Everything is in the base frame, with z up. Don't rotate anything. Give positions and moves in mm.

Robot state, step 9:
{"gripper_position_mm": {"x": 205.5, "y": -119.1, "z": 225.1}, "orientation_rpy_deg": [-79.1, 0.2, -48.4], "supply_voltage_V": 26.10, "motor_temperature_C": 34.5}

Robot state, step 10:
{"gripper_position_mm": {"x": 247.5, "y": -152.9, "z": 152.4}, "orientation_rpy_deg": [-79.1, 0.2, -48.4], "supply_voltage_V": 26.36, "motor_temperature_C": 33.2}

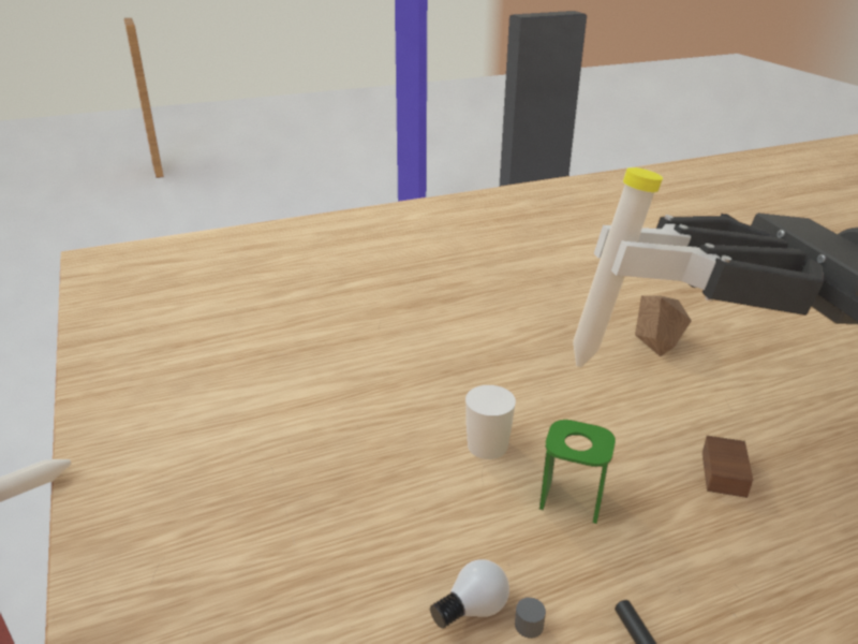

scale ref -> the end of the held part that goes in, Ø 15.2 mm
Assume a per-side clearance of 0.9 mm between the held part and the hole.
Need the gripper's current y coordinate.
-152.9 mm
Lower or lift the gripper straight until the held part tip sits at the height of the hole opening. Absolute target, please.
{"x": 247.5, "y": -152.9, "z": 94.3}
